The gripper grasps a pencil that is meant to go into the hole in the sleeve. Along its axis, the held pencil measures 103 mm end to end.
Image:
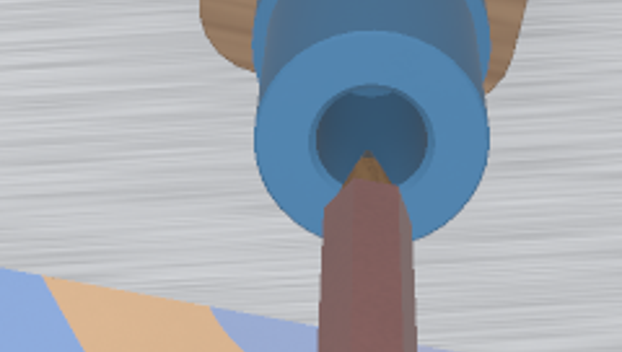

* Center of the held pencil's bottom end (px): (367, 154)
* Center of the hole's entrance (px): (371, 143)
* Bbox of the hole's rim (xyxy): [315, 91, 427, 194]
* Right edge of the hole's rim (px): (427, 143)
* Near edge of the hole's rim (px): (371, 91)
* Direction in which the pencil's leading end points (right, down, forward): [0.00, -0.44, 0.90]
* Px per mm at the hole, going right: 7.9
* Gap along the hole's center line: 7.1 mm
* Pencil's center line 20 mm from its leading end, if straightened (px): (367, 223)
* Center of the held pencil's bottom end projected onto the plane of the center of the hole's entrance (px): (367, 132)
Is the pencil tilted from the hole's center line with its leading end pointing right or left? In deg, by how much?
0.0°
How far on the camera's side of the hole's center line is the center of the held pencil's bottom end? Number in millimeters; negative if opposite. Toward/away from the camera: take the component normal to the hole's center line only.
1.6
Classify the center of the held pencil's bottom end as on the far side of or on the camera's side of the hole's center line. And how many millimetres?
1.6 mm to the camera's side
